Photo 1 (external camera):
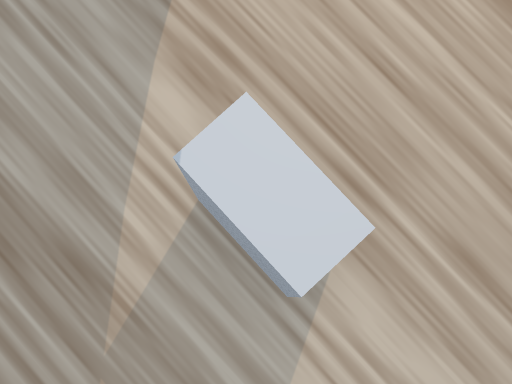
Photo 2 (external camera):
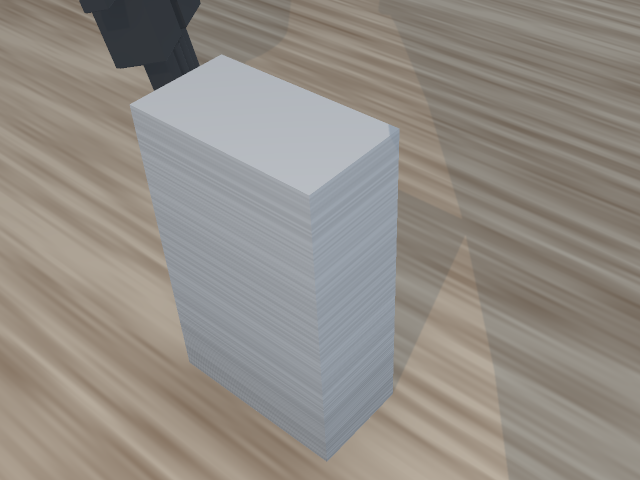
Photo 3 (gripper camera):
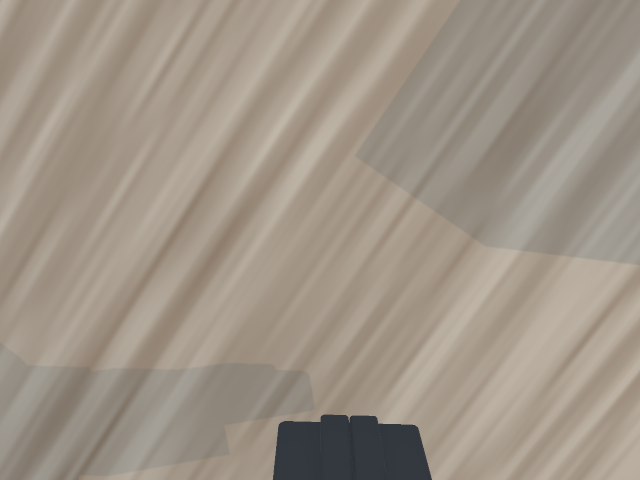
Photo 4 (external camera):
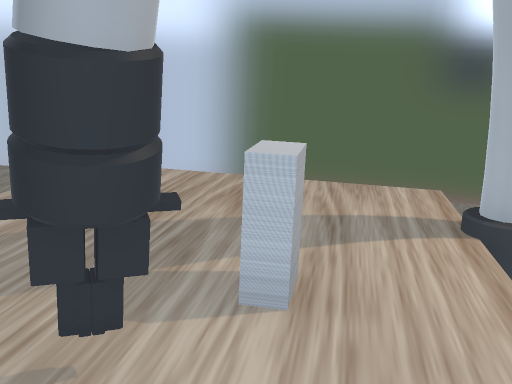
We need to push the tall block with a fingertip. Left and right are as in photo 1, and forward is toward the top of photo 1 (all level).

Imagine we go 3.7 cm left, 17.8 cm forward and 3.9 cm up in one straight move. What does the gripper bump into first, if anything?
The tall block
